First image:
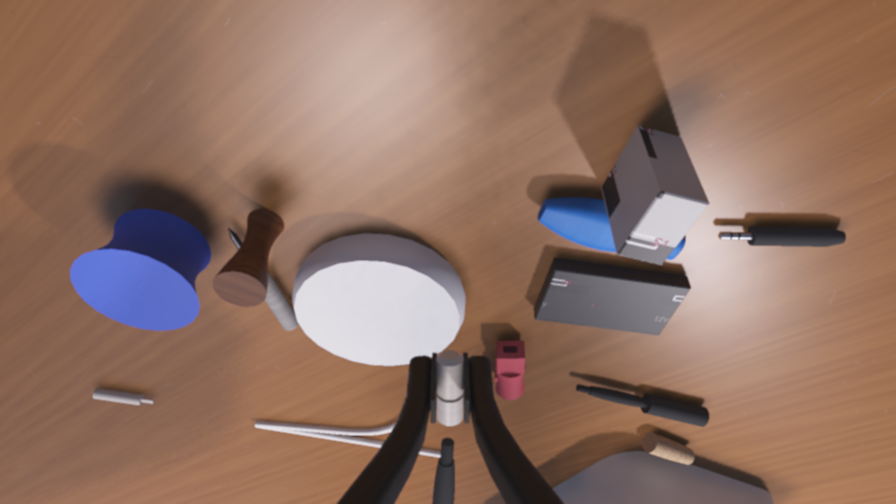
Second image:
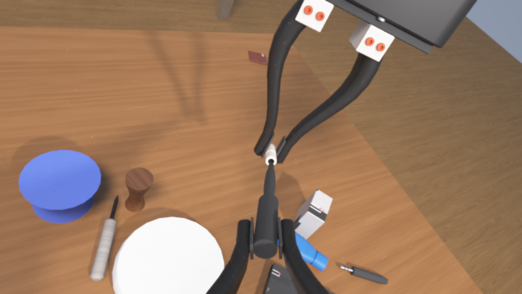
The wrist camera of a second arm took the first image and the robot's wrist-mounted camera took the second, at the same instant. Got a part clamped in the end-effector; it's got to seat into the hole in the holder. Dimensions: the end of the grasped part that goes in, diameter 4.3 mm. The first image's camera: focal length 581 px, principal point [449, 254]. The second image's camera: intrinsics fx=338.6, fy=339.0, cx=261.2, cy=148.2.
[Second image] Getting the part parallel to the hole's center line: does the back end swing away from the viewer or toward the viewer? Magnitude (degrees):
away, 1°
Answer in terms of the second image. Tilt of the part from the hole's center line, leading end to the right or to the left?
right
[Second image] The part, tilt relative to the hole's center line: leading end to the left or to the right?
right
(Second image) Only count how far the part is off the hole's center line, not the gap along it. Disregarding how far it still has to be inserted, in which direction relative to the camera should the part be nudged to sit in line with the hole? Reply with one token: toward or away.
away
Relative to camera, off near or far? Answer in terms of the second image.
Near
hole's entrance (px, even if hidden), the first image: [450, 418]
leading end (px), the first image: [447, 441]
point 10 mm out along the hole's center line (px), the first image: [449, 442]
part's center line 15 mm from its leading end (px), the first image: [445, 476]
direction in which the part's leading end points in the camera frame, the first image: [0.06, -0.91, -0.41]
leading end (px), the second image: [271, 165]
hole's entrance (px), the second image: [271, 161]
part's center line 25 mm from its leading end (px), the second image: [269, 183]
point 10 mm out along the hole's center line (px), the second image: [271, 168]
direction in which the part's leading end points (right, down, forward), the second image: [0.06, -0.43, 0.90]
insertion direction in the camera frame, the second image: [0.00, -0.44, 0.90]
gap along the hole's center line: 8.5 mm
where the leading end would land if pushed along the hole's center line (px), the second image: [270, 159]
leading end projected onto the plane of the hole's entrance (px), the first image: [447, 420]
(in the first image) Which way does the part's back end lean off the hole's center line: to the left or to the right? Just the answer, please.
left
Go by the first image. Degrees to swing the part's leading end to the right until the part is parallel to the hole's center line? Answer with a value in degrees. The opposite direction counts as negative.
-4
